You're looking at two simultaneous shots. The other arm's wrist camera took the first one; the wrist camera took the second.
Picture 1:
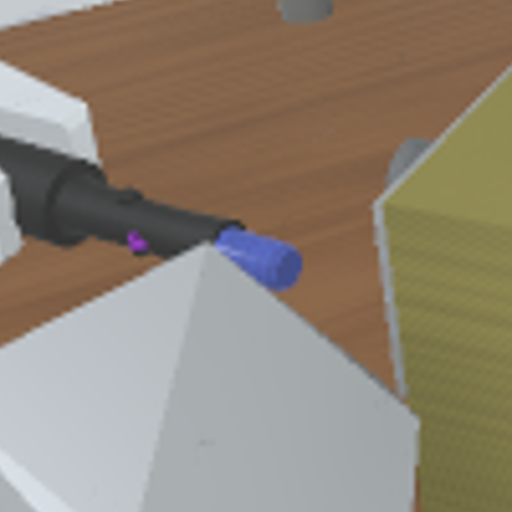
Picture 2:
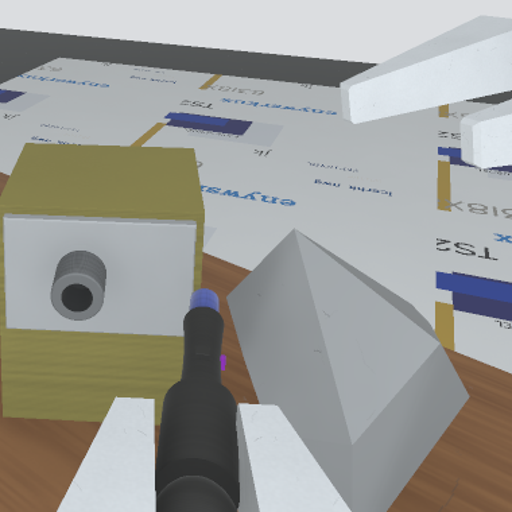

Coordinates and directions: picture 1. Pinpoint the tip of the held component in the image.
[289, 269]
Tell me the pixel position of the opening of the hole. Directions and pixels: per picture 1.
[405, 178]
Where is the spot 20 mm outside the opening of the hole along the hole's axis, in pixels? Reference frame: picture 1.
[294, 158]
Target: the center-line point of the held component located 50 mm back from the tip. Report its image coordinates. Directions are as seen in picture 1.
[28, 189]
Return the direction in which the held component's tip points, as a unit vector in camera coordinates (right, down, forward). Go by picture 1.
[0.86, 0.18, -0.48]
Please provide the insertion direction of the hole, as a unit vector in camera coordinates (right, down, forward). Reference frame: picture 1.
[0.90, 0.13, -0.42]
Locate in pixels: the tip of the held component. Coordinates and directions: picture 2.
[204, 299]
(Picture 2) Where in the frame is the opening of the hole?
[77, 297]
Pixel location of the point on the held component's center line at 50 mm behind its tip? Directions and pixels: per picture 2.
[198, 446]
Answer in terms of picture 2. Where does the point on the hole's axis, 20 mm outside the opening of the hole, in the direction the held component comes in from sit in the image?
[68, 346]
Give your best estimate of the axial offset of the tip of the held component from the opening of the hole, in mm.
1.7 mm
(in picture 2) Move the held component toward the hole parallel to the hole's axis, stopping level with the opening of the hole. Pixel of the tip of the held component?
[204, 295]
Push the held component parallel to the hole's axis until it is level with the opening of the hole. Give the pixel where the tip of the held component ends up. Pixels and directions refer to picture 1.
[299, 271]
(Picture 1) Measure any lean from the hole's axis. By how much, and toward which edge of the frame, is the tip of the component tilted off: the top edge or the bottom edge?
3.9° toward the bottom edge
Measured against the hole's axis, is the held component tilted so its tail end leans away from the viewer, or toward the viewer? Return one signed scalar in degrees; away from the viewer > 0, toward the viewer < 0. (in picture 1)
3.6
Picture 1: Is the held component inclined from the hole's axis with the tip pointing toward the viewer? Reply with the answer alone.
Yes
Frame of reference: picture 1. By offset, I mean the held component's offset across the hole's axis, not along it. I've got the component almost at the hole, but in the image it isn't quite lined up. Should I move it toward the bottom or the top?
top
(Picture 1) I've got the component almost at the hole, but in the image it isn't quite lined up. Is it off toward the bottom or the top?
bottom
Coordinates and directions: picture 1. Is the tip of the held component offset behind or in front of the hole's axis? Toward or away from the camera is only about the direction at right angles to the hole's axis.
In front
